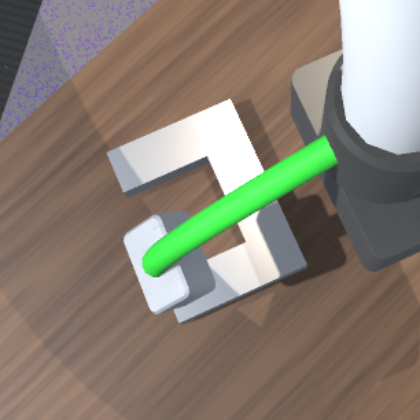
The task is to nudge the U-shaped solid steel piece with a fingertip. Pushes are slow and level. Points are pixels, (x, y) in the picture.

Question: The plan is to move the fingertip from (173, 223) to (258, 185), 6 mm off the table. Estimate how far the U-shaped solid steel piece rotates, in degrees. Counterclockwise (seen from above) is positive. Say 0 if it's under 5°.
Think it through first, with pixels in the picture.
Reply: In the picture, it goes mostly right.
The center of mass is at (217, 205).
The push's line passes through the center of mass.
Pushing right, through the center of mass, slides it with almost no turn.
Answer: 0
